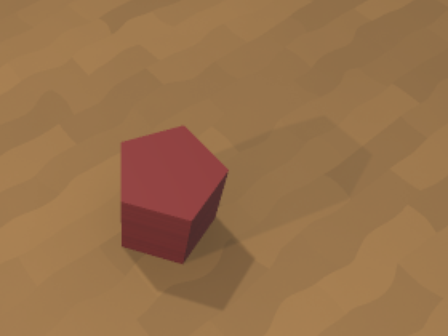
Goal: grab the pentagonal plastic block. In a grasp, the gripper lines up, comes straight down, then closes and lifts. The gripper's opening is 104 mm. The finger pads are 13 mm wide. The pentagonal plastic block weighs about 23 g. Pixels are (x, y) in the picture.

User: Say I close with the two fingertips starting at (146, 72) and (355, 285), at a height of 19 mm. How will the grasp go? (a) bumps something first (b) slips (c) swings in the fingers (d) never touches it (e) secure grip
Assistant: d
